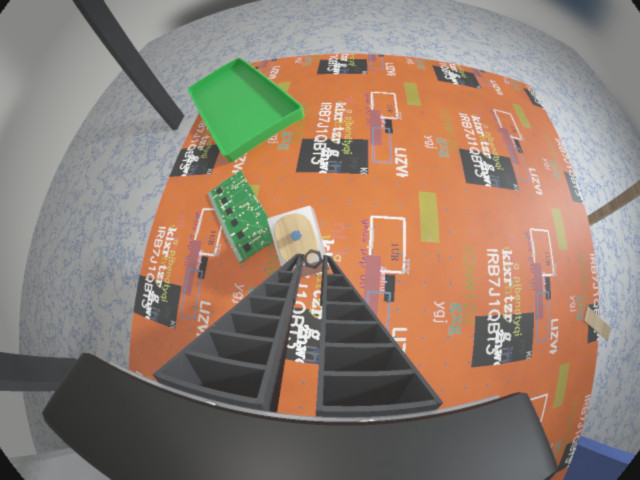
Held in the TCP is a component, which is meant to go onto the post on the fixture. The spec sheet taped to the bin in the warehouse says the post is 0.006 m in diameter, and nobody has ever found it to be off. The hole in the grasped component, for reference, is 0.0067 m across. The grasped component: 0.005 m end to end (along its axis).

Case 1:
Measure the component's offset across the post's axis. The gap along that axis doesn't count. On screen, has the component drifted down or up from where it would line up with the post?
Down
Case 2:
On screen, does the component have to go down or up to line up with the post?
Up
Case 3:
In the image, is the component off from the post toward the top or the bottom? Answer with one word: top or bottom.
bottom
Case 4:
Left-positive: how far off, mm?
-10.7 mm
